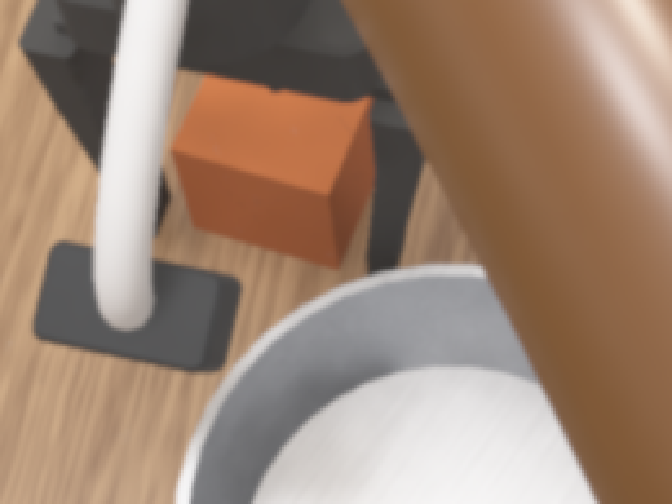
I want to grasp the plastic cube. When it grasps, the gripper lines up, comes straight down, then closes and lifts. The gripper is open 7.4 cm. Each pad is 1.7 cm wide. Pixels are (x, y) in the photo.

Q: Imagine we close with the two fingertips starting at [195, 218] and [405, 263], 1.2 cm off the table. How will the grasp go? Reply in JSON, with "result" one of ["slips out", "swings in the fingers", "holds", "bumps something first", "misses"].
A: {"result": "bumps something first"}
